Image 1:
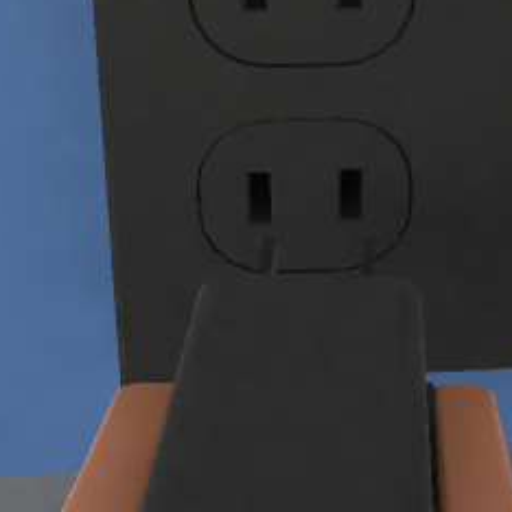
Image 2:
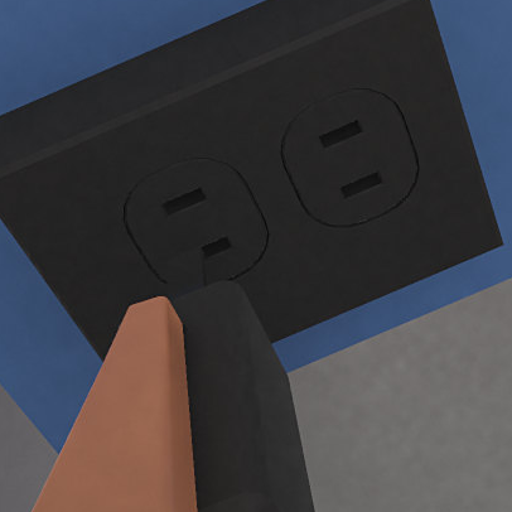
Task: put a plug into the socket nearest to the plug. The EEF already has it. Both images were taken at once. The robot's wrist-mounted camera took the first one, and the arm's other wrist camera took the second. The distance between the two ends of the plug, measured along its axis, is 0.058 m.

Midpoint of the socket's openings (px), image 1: [305, 197]
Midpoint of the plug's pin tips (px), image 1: [320, 256]
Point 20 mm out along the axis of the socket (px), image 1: [308, 275]
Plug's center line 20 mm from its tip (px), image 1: [310, 356]
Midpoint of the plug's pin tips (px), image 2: [200, 282]
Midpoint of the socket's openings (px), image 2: [197, 227]
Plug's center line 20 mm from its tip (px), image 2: [205, 361]
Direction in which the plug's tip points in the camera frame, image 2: [-0.12, -0.40, 0.91]
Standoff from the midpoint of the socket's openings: 13 mm
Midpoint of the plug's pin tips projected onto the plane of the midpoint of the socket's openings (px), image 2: [193, 237]
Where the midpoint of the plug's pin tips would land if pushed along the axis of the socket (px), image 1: [317, 207]

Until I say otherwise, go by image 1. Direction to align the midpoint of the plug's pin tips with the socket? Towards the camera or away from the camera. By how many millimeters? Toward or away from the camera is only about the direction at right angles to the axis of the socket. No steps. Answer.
2 mm towards

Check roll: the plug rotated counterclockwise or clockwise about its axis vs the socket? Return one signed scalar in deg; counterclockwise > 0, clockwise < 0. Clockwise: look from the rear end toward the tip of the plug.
0

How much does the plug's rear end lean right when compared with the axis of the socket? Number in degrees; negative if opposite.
-5

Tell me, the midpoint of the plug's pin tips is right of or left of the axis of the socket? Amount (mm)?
2 mm right

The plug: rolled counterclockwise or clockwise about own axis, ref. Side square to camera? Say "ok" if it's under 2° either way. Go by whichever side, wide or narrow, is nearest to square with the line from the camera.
Counterclockwise

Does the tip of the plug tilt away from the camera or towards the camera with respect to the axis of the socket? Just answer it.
Towards

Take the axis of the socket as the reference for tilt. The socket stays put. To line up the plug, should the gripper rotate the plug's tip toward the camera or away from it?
Rotate the tip 2° away from the camera.

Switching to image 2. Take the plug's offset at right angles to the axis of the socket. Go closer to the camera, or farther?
Closer.

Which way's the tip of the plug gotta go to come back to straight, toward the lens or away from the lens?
Toward

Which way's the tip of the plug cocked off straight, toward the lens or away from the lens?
Away
